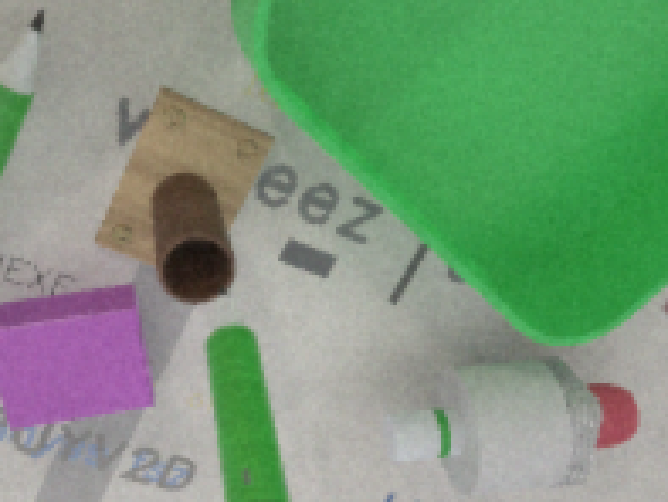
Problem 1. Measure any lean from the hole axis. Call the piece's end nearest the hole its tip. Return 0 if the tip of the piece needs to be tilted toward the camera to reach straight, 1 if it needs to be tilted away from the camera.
1
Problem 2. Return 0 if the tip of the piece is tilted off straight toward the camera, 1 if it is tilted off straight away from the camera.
0
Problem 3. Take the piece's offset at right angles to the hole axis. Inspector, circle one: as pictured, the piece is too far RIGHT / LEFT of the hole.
Right
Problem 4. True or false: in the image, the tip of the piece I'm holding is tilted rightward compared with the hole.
True
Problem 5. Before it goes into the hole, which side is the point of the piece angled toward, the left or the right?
It's angled toward the right.
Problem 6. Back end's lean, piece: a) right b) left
b
